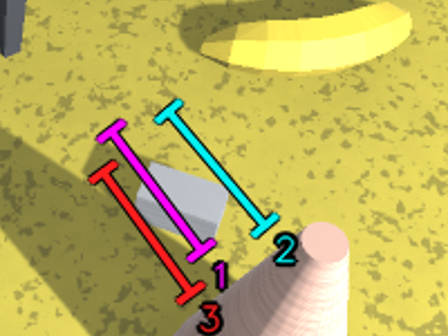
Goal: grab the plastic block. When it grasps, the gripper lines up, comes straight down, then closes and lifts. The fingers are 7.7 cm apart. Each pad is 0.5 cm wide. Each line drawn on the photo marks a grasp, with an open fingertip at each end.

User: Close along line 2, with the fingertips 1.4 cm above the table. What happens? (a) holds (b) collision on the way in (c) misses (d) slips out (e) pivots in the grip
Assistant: c
